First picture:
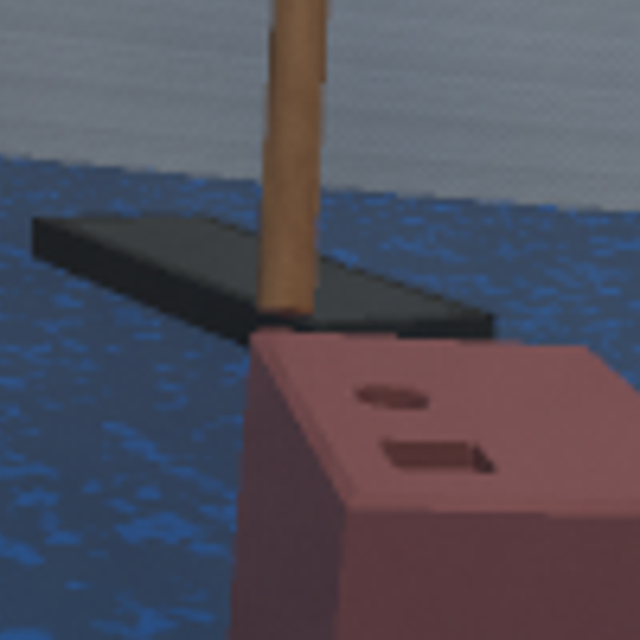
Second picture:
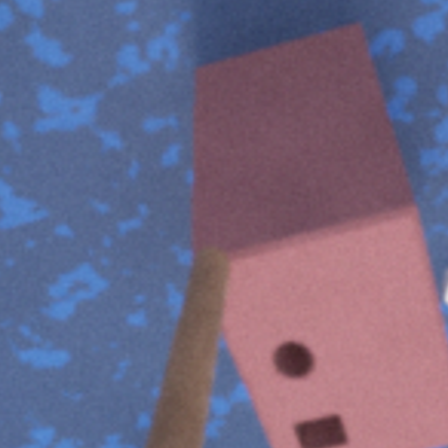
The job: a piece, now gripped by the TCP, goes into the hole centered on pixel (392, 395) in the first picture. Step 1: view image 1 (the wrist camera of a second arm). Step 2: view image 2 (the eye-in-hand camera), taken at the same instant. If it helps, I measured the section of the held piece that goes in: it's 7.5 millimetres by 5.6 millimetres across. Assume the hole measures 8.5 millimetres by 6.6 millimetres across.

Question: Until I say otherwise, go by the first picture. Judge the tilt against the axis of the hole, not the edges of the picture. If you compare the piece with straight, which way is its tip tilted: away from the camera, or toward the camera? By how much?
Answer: Toward the camera, 16 degrees
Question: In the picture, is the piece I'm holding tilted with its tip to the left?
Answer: No
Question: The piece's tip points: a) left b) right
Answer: b
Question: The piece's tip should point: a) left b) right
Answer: a
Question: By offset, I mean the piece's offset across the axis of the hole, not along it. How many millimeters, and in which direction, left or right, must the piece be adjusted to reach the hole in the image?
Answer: 11 mm, right
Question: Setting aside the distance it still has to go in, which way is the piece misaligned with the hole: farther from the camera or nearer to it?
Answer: Farther
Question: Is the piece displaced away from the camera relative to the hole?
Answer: Yes
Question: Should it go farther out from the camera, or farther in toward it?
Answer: Farther in toward the camera, 22 mm.
